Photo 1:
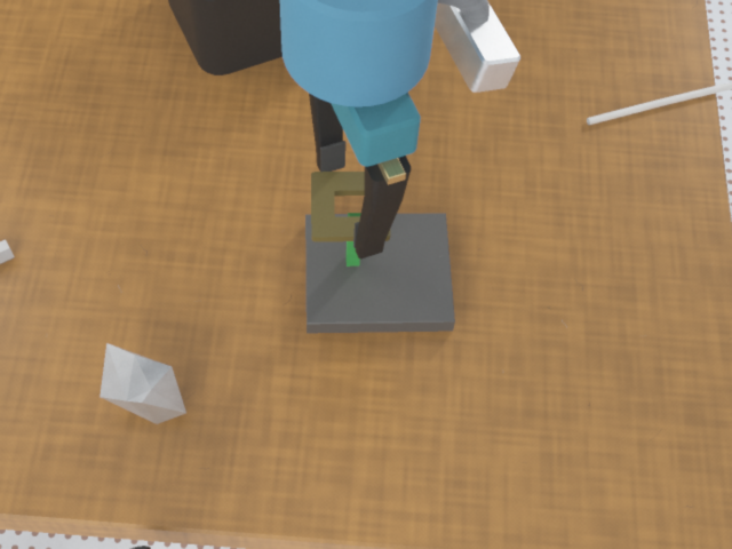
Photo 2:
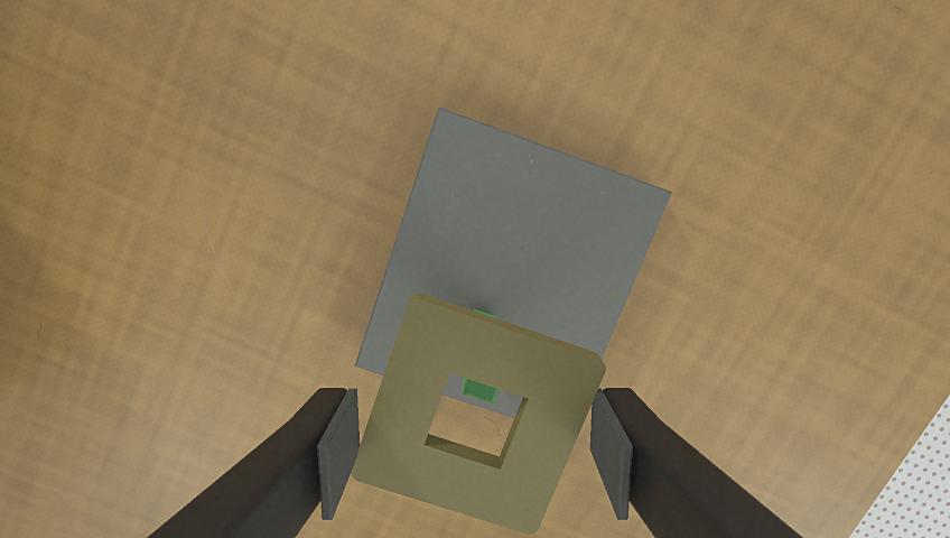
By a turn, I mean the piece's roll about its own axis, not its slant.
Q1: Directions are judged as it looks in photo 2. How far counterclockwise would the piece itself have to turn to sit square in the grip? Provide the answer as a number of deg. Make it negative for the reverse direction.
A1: 19

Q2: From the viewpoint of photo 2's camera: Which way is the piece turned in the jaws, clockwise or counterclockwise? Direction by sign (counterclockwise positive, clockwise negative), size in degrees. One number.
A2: -19

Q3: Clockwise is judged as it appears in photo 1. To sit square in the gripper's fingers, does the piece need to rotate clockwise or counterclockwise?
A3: Counterclockwise

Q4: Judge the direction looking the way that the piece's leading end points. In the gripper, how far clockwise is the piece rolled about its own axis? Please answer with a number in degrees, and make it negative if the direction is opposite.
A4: 19
